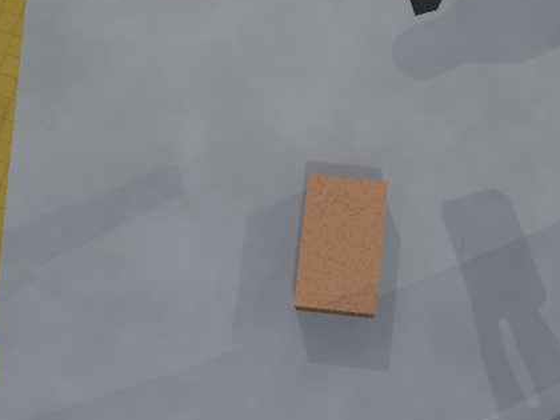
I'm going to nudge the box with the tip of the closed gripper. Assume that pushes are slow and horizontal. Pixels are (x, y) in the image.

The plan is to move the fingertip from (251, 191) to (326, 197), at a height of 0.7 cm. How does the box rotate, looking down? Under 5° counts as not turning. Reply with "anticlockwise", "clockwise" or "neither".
clockwise
